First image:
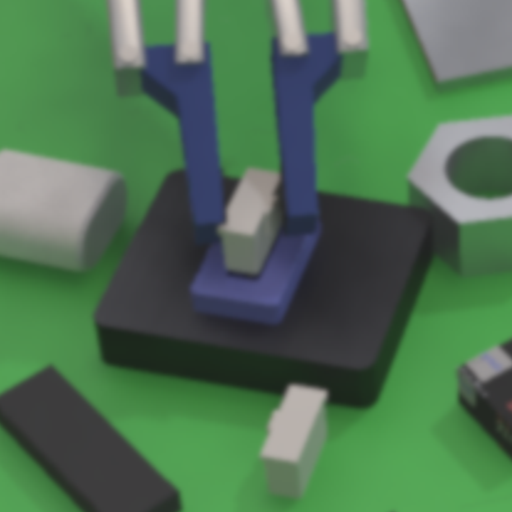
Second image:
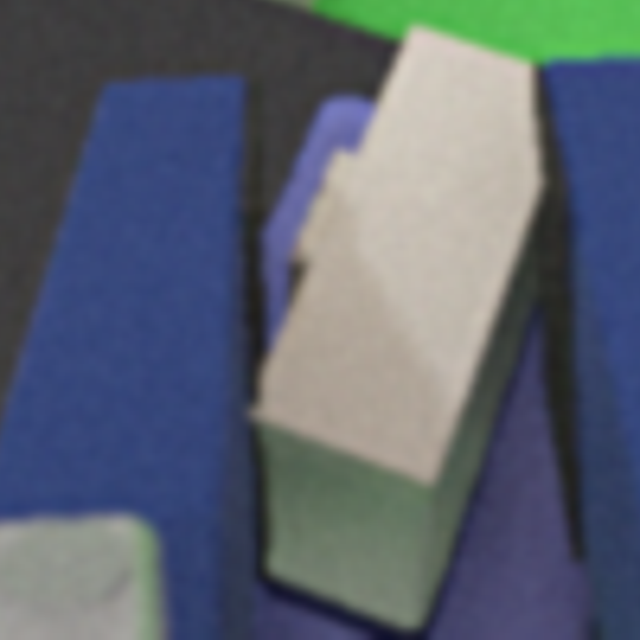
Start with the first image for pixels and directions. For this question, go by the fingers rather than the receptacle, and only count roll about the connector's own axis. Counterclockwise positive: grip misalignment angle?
-23°

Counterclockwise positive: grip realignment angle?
+23°
